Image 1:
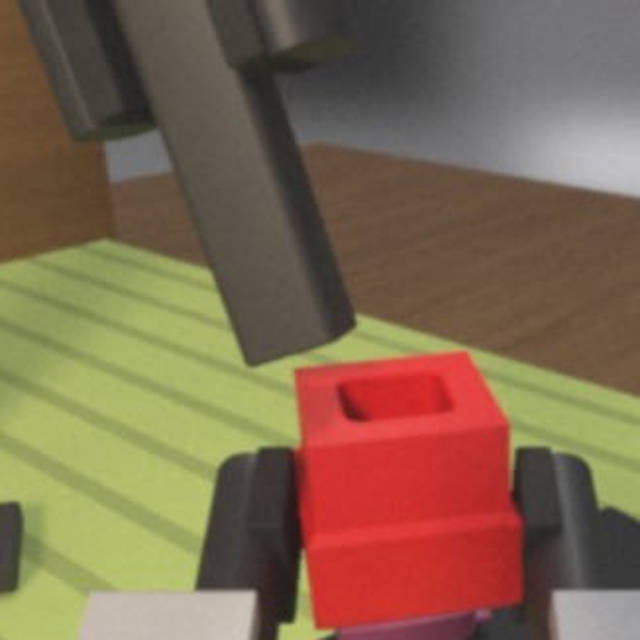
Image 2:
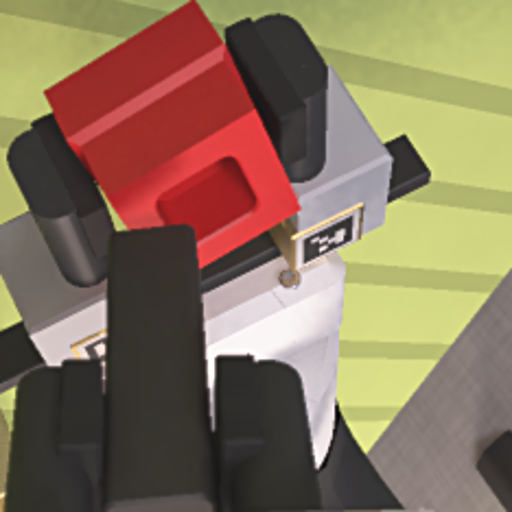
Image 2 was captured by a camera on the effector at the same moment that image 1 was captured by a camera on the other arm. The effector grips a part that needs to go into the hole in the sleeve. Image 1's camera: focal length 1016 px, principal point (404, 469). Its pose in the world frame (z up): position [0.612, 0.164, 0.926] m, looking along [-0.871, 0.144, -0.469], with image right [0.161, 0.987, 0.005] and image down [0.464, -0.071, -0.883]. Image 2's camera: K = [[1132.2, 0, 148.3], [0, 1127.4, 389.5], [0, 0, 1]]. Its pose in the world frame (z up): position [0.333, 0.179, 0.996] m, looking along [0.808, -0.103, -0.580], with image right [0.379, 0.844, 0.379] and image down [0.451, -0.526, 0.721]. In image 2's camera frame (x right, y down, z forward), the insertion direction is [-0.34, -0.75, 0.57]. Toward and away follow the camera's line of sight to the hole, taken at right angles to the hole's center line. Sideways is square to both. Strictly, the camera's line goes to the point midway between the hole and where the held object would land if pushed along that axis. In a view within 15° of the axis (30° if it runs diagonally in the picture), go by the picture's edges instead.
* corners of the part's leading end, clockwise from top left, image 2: (109, 232), (191, 223), (198, 287), (121, 296)
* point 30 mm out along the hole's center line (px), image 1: (383, 185)

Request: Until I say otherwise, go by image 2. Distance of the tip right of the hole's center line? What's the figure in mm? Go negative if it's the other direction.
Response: -12.3

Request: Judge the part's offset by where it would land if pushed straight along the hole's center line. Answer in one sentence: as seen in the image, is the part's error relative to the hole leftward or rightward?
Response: Its error is leftward.

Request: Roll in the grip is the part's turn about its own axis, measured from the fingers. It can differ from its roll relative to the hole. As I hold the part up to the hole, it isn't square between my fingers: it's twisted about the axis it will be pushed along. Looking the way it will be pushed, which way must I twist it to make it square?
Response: Clockwise

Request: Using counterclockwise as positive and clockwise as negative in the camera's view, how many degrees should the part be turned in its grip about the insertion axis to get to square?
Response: -5°
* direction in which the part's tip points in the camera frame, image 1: [0.31, 0.92, 0.24]

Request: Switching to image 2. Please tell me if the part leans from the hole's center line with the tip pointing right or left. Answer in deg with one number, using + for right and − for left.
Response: +14

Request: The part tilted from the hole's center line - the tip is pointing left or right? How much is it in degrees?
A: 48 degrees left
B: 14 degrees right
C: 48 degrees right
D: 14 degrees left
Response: B
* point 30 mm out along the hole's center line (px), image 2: (280, 330)
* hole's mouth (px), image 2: (208, 204)

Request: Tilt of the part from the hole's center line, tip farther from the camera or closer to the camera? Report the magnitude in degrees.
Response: 16 degrees farther

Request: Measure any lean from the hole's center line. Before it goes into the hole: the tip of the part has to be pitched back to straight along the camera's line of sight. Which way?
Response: Toward the lens
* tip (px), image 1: (304, 347)
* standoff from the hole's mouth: 7.5 mm
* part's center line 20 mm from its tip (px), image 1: (255, 210)
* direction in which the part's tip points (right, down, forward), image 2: [-0.01, -0.69, 0.73]

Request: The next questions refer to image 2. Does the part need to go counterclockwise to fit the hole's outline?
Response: Yes

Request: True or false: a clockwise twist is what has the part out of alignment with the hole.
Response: True
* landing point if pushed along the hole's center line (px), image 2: (140, 230)
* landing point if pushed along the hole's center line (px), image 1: (308, 394)
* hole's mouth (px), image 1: (394, 394)

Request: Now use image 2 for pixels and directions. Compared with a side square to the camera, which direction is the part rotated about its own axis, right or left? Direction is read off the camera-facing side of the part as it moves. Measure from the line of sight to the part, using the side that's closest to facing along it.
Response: left
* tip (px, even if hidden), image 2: (155, 260)
